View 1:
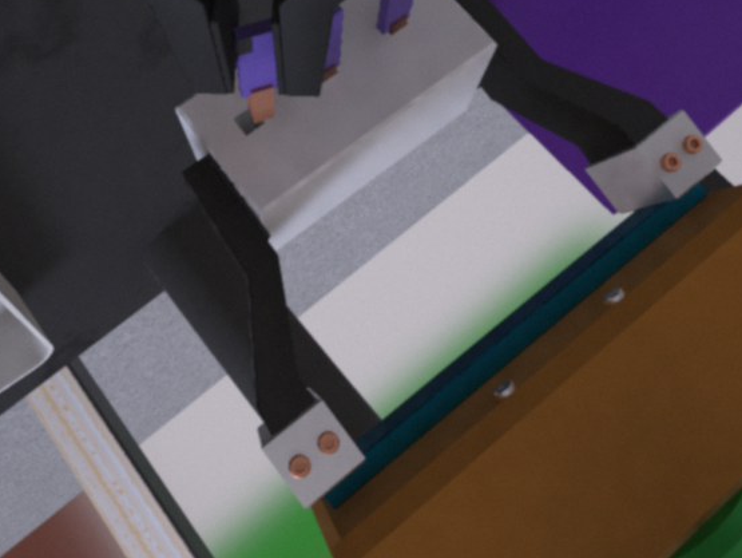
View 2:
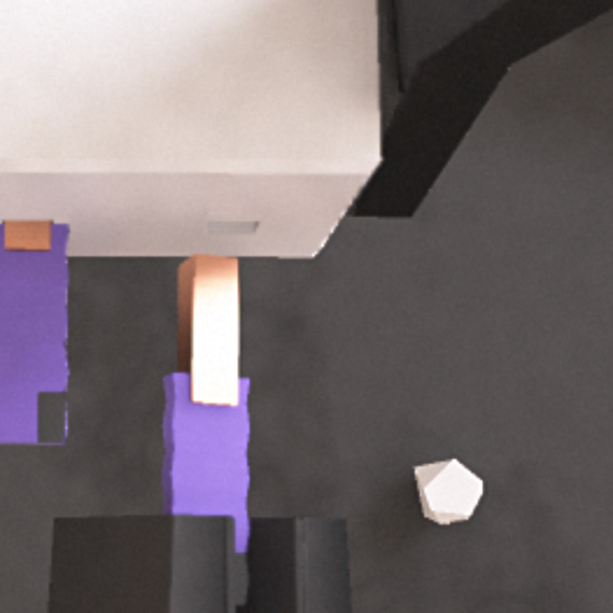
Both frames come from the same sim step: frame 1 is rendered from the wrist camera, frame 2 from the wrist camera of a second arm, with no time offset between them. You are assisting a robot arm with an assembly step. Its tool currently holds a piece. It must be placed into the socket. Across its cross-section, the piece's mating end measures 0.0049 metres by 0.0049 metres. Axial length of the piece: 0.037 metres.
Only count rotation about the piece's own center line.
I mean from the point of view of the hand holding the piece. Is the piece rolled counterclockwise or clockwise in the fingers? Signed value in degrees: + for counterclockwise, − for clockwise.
+21

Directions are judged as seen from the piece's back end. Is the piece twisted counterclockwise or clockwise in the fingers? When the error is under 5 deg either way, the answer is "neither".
Counterclockwise

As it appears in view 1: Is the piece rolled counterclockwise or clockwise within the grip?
Counterclockwise
